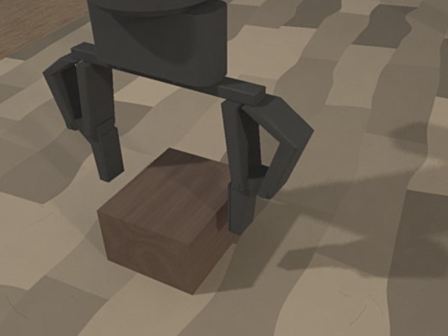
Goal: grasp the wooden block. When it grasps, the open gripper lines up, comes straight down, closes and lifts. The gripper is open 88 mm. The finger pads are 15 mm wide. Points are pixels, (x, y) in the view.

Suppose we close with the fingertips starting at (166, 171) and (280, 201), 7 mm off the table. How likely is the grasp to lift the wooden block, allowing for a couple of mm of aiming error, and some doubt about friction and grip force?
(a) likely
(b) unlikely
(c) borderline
b
